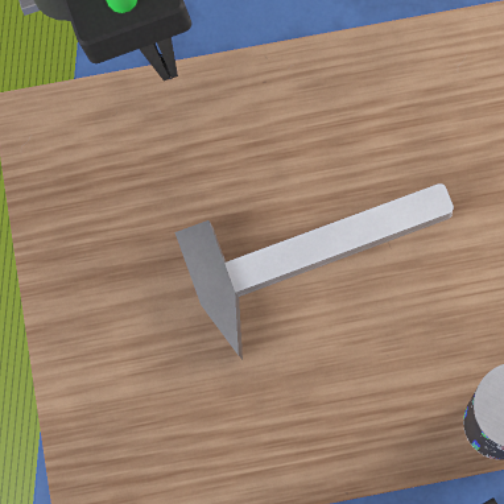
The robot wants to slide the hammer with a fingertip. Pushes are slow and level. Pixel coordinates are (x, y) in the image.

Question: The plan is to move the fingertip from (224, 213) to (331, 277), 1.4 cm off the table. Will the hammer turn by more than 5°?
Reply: Yes
